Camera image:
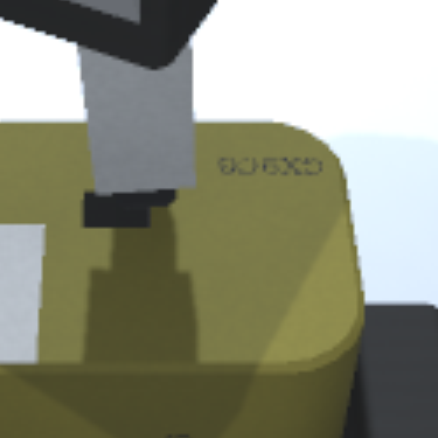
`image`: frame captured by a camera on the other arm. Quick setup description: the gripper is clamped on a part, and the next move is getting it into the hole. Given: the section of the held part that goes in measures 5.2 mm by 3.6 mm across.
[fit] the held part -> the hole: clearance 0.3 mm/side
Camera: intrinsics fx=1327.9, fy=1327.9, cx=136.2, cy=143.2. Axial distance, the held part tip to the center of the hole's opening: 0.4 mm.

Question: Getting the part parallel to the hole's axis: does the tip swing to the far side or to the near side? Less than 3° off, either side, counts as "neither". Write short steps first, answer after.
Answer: If it were straight, the part would be seen about 43° from end-on
It's seen about 36° from end-on
Its back end leans 43 - 36 = 7° to the near side, so its tip points to the far side
So: near side
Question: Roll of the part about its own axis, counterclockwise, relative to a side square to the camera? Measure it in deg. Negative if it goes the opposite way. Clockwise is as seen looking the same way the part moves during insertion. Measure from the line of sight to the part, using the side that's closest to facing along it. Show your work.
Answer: Across its tip, its midline runs from [125, 197] to [166, 194]
Square to the camera, that would run from [125, 197] to [166, 194]
So it's rolled about 0°
So: 0
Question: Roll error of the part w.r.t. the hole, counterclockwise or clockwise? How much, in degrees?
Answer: counterclockwise, 3°
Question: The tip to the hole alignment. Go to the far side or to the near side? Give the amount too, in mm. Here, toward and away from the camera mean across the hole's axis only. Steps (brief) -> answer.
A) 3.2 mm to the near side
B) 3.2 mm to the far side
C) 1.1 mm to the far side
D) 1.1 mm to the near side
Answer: Tip at [146, 196], hole at [116, 208]
Gap along the axis ≈ 0.4 mm
Pushed straight in, it lands at [146, 199]
Its miss has a component of 9.2 px to the far side
Scale that way ≈ 8.59 px/mm
Offset = 9.2 / 8.59 = 1.1 mm
So: D
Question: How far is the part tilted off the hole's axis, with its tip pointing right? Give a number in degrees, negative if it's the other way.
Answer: 3
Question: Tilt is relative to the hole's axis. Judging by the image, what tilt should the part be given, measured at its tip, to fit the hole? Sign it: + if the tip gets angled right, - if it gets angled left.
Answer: -3°
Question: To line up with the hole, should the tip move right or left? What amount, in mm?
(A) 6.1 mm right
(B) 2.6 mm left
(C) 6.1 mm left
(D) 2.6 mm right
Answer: B
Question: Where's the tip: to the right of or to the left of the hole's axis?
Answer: right
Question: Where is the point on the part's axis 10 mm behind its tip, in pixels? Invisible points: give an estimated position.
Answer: [140, 123]
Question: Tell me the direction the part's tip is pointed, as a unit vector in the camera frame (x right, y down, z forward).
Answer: [0.05, 0.61, 0.79]
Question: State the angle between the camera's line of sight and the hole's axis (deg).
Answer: 42°
